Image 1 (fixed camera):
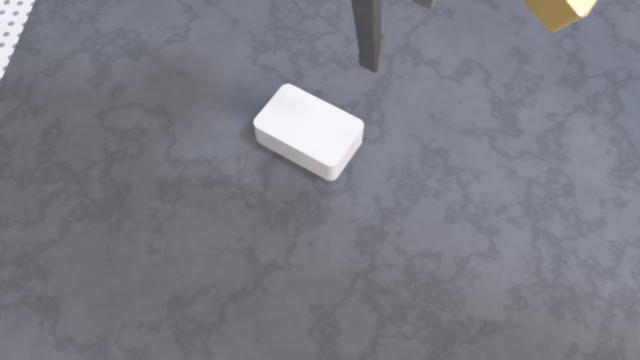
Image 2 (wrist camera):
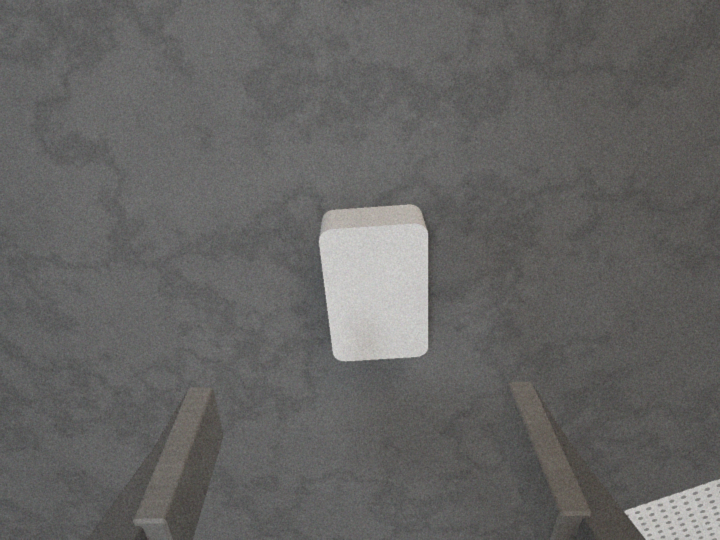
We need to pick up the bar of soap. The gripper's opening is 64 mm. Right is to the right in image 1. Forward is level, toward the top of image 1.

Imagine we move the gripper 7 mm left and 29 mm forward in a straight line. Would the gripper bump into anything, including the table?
No
